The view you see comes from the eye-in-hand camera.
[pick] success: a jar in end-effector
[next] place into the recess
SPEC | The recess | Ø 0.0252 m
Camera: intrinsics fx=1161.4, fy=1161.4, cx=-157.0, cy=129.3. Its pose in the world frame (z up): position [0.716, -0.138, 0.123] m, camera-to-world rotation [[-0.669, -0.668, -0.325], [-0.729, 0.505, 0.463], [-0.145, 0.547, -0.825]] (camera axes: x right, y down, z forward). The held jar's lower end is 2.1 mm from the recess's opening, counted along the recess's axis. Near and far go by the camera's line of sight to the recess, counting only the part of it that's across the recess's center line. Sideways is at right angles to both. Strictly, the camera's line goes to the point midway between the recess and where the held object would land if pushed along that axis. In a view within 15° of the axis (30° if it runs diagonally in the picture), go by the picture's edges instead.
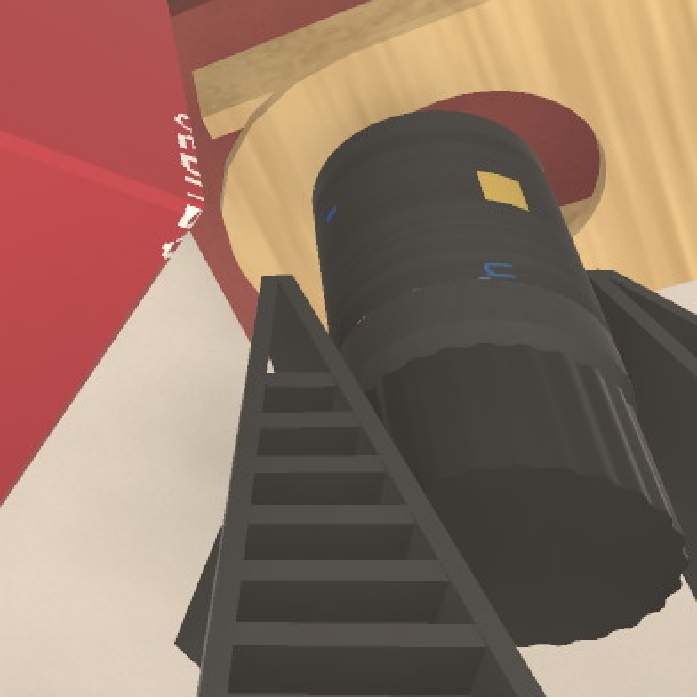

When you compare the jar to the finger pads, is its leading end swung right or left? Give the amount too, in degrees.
Right, 11 degrees
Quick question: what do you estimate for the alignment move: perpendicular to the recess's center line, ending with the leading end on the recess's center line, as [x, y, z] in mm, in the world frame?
[-5.2, -3.5, 0.0]
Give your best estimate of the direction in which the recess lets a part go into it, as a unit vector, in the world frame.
[0.00, 0.00, -1.00]
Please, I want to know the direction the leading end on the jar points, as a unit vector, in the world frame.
[-0.05, -0.09, -1.00]
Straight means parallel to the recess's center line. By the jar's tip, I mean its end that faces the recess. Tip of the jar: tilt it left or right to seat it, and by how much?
Left by 5°
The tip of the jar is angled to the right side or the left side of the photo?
It is angled to the right side.
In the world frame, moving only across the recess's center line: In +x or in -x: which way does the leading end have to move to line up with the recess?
-x
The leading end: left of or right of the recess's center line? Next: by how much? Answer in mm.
Left, 4.3 mm
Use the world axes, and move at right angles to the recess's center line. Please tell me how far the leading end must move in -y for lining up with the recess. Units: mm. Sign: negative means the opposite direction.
3.5
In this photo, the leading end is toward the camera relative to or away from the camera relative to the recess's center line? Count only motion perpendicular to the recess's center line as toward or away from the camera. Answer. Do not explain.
Toward
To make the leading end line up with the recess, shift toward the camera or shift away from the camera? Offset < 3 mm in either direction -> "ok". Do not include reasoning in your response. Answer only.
Away
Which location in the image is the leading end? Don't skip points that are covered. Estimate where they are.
(422, 187)
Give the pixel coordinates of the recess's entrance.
(473, 191)
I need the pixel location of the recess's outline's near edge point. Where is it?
(432, 103)
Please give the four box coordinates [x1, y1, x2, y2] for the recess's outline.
[347, 91, 605, 282]
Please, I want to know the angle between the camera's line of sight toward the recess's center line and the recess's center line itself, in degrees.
40 degrees
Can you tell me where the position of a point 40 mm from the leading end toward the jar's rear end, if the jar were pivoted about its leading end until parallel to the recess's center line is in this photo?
(561, 494)
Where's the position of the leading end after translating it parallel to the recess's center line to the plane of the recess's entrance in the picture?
(417, 175)
